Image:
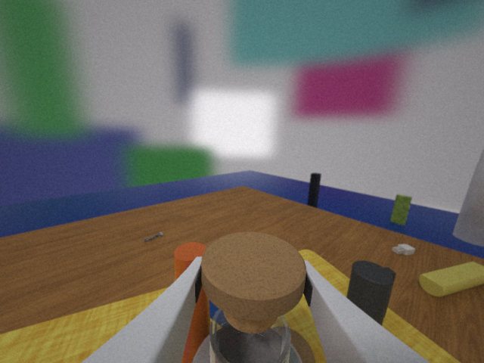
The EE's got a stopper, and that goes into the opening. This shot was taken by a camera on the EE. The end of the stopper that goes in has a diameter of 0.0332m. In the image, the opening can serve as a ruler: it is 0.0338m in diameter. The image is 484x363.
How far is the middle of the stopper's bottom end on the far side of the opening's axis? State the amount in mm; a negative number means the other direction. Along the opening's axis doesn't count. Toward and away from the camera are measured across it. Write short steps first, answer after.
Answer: Lower end at (250, 305), opening at (249, 327)
Gap along the axis ≈ 7.9 mm
Pushed straight in, it lands at (249, 318)
Its miss has a component of 8.8 px away from the camera
Scale that way ≈ 1.99 px/mm
Offset = 8.8 / 1.99 = 4.4 mm
Final answer: 4.4
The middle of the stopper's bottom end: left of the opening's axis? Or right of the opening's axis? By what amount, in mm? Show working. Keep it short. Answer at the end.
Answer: Lower end at (250, 305), opening at (249, 327)
Gap along the axis ≈ 7.9 mm
Pushed straight in, it lands at (249, 318)
Its miss has a component of 0.4 px left
Scale that way ≈ 2.05 px/mm
Offset = 0.4 / 2.05 = 0.2 mm
Final answer: left, 0.2 mm
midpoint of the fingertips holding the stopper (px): (251, 265)
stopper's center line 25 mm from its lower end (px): (252, 260)
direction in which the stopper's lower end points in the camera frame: [-0.03, 0.98, 0.22]
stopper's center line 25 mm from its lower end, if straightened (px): (252, 261)
